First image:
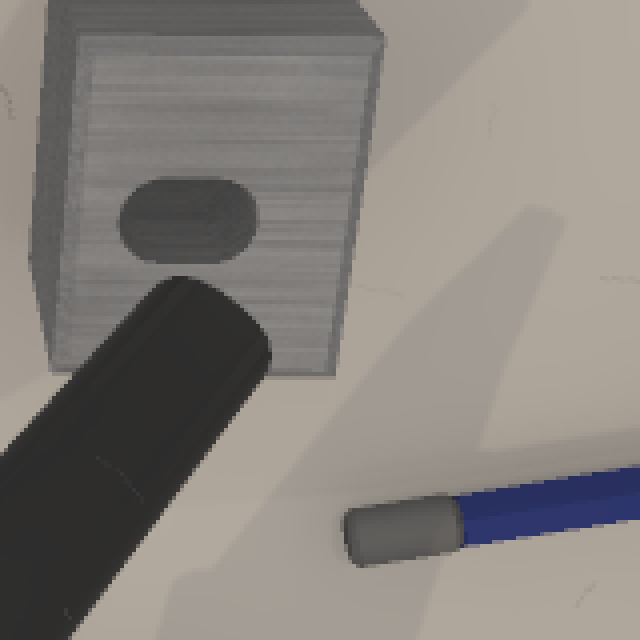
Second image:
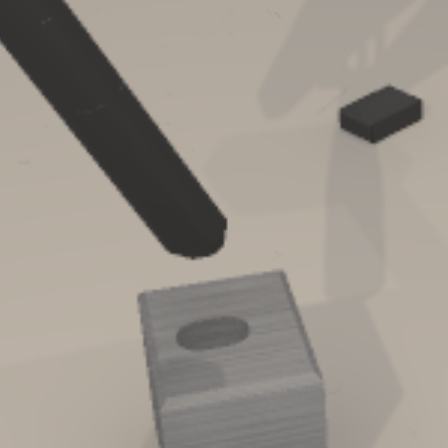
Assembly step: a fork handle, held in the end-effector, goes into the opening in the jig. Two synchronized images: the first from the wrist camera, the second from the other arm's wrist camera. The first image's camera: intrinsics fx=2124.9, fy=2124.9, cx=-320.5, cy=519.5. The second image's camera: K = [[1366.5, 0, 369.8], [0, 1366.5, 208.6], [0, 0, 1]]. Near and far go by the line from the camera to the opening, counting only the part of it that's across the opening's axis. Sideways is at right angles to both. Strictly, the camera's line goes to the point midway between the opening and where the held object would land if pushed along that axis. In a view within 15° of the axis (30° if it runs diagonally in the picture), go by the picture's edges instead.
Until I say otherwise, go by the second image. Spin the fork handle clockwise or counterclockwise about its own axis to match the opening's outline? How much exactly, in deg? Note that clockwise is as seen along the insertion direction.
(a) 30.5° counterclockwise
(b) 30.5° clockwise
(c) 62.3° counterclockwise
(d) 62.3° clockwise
a
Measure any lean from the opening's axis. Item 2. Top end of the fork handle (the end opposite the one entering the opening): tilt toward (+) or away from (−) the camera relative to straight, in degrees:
4.7°
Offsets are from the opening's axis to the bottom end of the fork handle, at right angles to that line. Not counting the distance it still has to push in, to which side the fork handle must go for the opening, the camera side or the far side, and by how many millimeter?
To the far side, 2.1 mm.
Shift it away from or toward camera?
Away
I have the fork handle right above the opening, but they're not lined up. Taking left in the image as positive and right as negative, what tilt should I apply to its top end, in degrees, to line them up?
-25.7°
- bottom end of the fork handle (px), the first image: (218, 319)
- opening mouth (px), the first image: (188, 221)
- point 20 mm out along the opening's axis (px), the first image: (215, 290)
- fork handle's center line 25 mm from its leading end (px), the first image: (135, 420)
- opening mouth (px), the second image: (212, 333)
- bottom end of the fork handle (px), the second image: (205, 247)
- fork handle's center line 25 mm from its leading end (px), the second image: (136, 157)
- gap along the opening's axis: 22.5 mm
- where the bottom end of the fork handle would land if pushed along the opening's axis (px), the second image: (215, 339)
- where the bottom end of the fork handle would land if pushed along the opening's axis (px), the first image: (187, 239)
